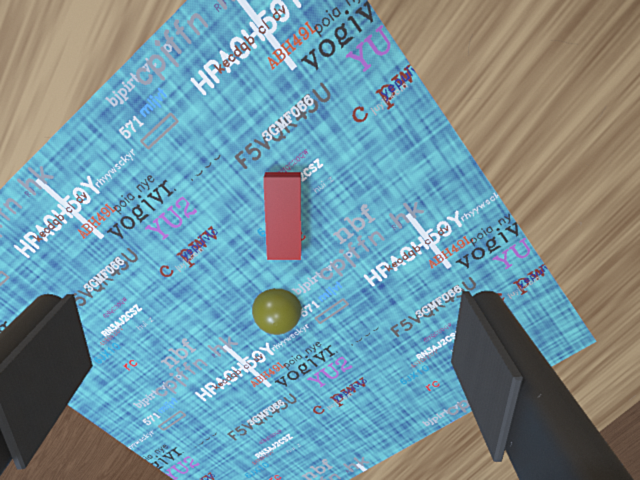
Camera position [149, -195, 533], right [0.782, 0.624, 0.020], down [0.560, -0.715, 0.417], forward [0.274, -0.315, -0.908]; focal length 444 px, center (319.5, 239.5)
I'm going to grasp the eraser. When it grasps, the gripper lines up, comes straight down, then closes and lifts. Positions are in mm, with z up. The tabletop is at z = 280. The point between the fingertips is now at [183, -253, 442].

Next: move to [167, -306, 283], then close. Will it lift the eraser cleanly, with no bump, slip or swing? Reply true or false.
false

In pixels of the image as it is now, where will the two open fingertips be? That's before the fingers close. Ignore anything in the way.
[141, 215] and [295, 214]

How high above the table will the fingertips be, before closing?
3 mm

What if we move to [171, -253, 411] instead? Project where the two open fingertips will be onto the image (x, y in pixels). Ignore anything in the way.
[94, 248] and [397, 246]
